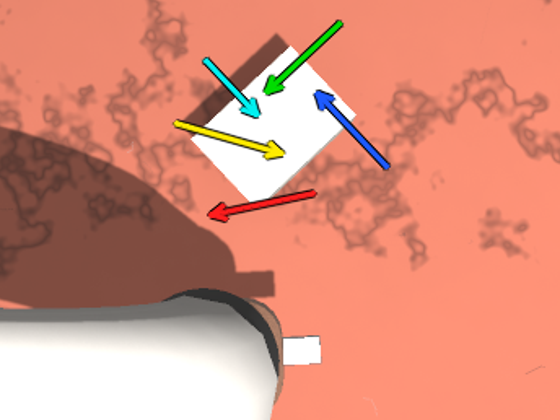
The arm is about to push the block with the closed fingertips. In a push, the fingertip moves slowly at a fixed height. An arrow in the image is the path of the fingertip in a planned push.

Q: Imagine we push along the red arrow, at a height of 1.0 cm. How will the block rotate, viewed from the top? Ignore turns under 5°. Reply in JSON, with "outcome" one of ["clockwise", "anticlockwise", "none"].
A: {"outcome": "clockwise"}
